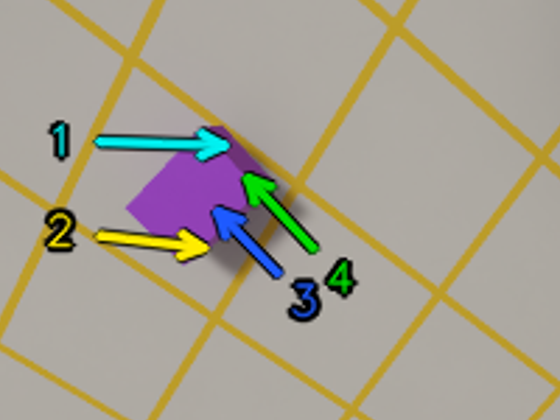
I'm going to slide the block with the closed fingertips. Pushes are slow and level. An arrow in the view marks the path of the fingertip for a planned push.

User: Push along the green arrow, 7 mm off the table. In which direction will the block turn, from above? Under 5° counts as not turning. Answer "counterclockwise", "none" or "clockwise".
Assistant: counterclockwise
